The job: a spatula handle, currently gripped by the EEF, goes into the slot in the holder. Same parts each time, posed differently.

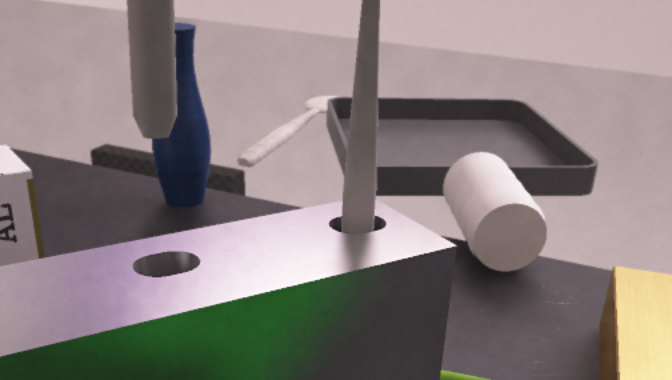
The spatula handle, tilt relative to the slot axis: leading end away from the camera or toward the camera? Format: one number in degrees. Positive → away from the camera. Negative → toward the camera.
-2.8
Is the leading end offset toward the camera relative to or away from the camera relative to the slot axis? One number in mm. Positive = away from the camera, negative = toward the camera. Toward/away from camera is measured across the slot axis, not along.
-3.7
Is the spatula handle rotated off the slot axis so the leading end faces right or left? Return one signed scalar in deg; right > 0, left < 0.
-1.7
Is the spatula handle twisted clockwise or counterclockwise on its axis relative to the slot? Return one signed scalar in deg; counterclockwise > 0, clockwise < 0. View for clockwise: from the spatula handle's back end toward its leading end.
-0.9
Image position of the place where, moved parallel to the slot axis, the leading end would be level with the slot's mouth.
x=165, y=271

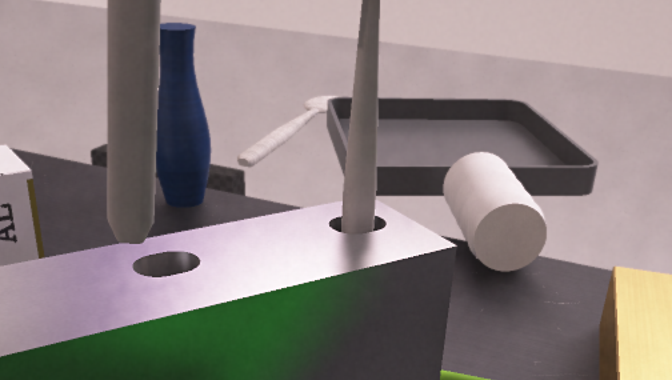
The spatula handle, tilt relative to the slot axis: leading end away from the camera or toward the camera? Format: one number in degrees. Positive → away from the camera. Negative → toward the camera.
+2.5
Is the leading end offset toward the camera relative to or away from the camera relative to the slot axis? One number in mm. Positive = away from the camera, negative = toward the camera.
-15.0
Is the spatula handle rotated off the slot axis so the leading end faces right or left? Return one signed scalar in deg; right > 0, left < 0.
-5.4
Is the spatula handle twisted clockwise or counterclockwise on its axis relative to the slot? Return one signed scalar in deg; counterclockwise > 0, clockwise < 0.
-24.3
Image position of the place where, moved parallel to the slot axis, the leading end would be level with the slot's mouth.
x=136, y=298

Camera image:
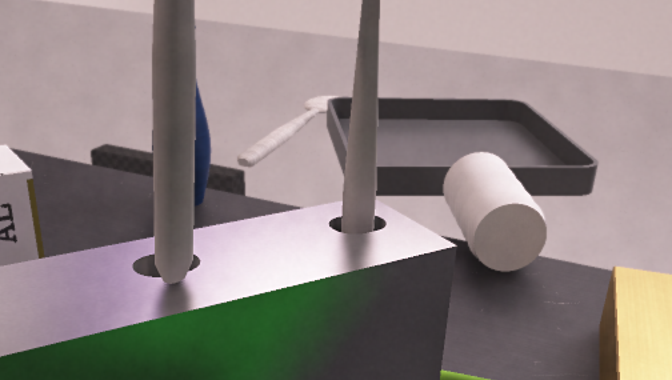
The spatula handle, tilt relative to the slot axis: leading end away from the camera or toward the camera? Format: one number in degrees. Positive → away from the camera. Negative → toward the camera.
+4.5
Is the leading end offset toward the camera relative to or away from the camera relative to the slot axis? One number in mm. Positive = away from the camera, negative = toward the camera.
-8.6
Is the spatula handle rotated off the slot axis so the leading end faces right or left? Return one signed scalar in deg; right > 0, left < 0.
-3.1
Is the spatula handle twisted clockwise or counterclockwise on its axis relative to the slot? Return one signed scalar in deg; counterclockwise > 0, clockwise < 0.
+20.4
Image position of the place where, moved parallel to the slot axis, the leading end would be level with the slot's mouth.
x=174, y=281

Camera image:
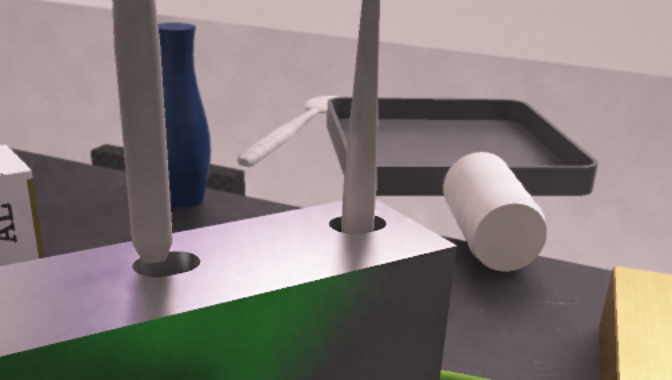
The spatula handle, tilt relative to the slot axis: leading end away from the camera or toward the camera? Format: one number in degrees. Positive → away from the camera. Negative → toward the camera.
0.0
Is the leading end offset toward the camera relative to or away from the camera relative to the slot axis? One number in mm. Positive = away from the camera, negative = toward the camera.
+0.8
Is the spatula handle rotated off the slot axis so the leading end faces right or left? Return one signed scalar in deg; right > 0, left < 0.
0.0
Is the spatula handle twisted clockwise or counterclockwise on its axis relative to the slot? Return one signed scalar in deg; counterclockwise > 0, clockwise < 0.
-15.1
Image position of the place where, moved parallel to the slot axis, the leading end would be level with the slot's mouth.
x=154, y=262

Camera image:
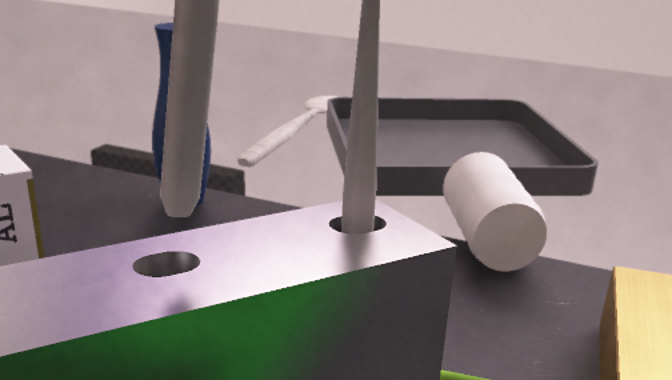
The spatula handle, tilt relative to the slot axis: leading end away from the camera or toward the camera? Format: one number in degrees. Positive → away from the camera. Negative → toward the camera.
-2.8
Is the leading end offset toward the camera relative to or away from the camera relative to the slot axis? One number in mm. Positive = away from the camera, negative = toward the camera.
+1.2
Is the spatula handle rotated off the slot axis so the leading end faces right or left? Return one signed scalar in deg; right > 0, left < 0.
-7.9
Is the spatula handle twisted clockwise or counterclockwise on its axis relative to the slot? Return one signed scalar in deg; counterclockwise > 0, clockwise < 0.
0.0
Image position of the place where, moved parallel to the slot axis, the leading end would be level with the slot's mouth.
x=181, y=260

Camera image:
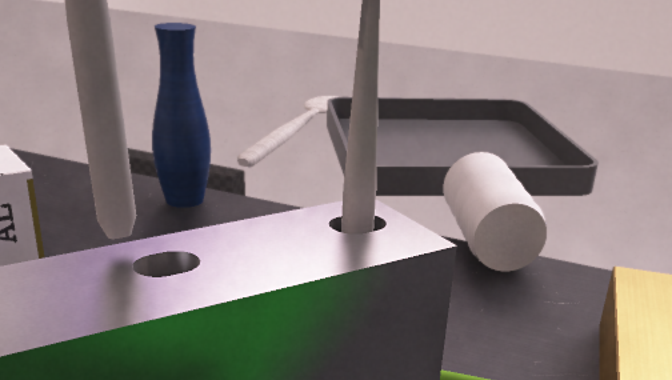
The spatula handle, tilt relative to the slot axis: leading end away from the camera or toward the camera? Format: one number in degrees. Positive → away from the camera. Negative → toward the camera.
-6.7
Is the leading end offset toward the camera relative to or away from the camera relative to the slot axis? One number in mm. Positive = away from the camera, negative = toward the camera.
+8.6
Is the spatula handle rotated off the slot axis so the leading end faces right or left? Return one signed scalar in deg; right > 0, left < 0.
+2.4
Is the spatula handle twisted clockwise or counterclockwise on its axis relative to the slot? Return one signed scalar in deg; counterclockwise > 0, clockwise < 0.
0.0
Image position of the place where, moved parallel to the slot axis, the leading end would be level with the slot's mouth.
x=120, y=249

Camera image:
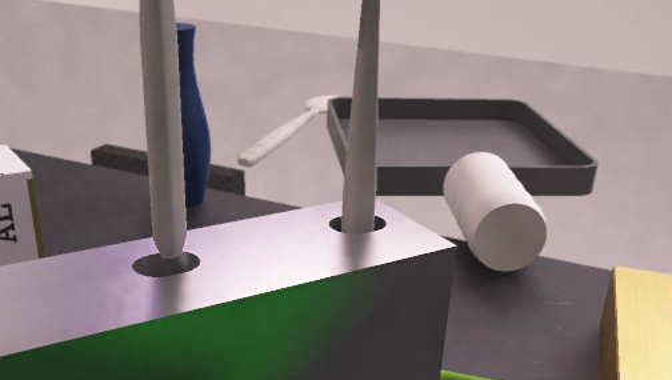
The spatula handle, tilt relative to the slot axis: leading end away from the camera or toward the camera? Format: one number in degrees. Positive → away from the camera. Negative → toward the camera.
-6.3
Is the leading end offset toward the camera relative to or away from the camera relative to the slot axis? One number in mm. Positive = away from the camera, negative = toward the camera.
+3.2
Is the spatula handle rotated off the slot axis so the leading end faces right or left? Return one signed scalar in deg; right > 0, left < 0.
-0.5
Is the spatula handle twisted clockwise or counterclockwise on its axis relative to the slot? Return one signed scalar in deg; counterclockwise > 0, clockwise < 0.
+33.6
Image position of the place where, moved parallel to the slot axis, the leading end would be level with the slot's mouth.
x=171, y=257

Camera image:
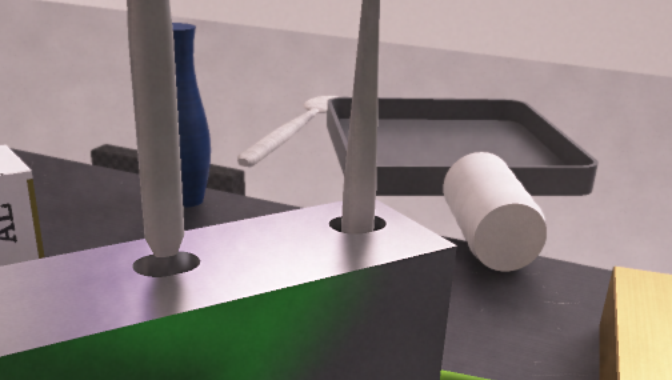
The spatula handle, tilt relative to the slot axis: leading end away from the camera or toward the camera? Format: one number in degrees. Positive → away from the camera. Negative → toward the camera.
0.0
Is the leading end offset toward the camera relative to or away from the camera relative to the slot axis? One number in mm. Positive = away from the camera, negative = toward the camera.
0.0
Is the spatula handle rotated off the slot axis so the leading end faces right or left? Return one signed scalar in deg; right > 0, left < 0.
0.0
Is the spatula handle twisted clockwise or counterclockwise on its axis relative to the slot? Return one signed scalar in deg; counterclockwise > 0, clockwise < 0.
0.0
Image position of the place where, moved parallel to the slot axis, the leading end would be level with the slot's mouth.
x=166, y=263
